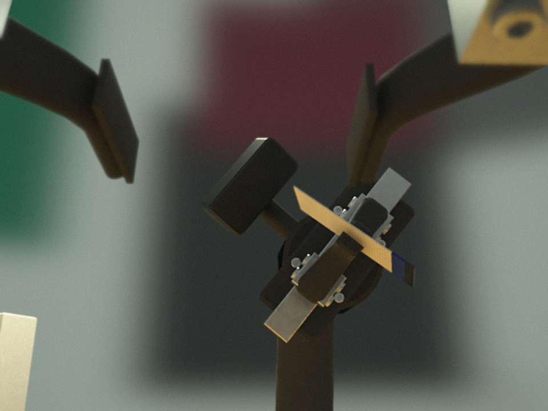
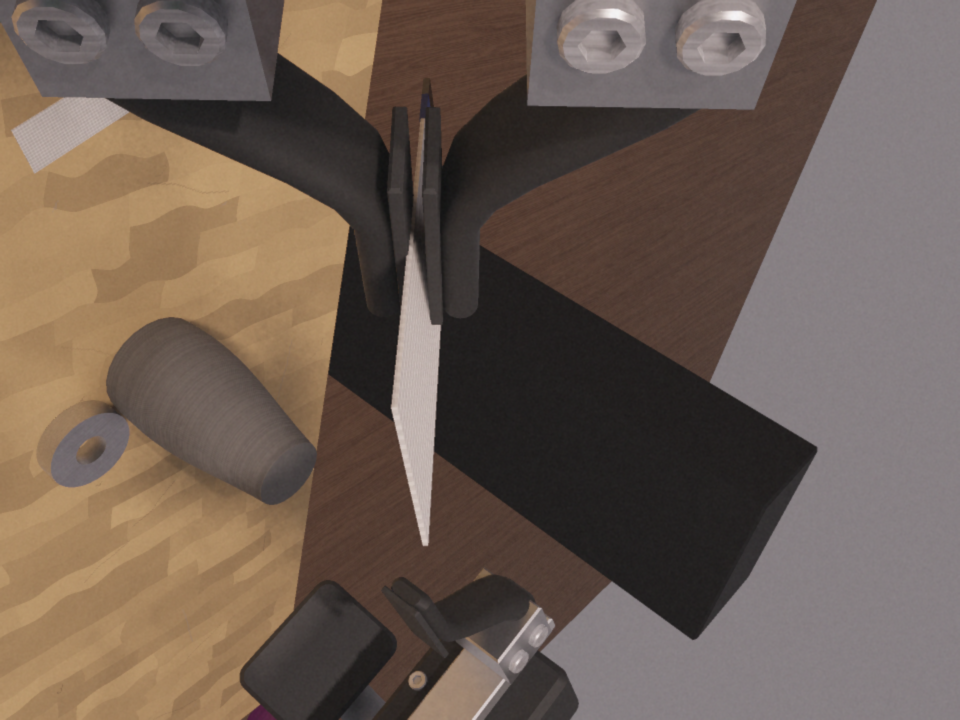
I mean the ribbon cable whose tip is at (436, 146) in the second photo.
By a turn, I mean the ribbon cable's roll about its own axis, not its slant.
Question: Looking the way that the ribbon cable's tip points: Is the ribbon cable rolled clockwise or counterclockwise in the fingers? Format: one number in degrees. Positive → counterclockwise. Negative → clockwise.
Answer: 6
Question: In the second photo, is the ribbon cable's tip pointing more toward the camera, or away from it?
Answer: away
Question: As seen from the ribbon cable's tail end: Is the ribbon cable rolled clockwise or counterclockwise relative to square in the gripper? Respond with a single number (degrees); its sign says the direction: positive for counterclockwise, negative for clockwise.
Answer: 6
